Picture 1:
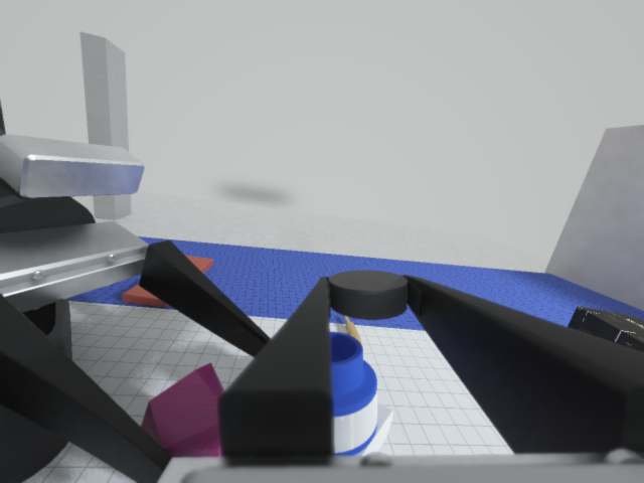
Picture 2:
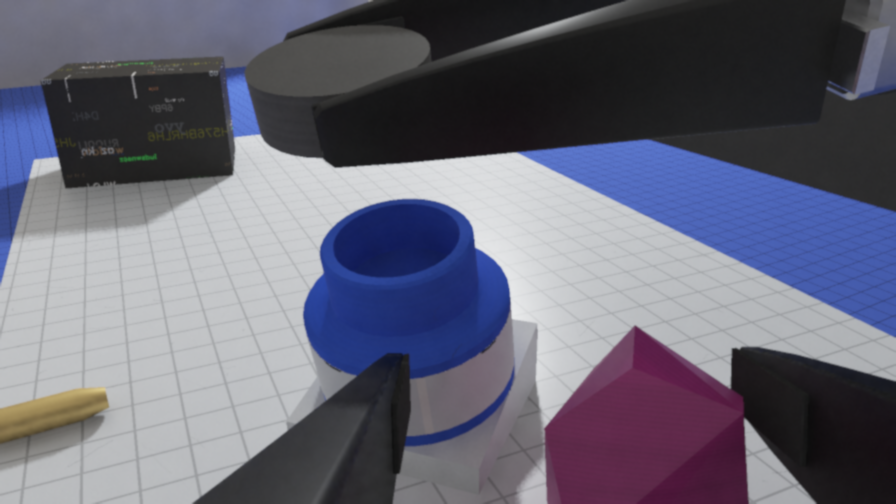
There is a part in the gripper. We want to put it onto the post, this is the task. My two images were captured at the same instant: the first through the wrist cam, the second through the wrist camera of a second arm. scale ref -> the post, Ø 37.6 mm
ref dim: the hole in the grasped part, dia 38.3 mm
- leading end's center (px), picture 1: (367, 304)
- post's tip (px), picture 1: (330, 346)
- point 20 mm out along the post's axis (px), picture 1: (329, 313)
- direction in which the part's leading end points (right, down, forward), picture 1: [0.02, 0.99, 0.12]
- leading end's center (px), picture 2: (348, 115)
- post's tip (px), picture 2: (396, 238)
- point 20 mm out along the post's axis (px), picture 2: (384, 165)
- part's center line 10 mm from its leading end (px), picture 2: (341, 77)
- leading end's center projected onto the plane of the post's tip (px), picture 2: (364, 198)
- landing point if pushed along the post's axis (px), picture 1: (367, 343)
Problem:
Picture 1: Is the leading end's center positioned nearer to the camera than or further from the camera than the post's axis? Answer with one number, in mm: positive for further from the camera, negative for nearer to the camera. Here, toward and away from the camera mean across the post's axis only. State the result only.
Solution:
4.9
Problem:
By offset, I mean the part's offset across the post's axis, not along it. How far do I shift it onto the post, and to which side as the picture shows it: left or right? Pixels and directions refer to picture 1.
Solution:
21.4 mm to the left
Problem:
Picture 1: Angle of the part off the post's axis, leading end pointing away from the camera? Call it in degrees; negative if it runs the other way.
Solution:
0
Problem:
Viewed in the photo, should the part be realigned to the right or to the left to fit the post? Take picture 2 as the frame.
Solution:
Right
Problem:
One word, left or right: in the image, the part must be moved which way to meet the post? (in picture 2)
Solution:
right
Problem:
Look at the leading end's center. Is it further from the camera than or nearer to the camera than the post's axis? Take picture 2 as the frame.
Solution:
further
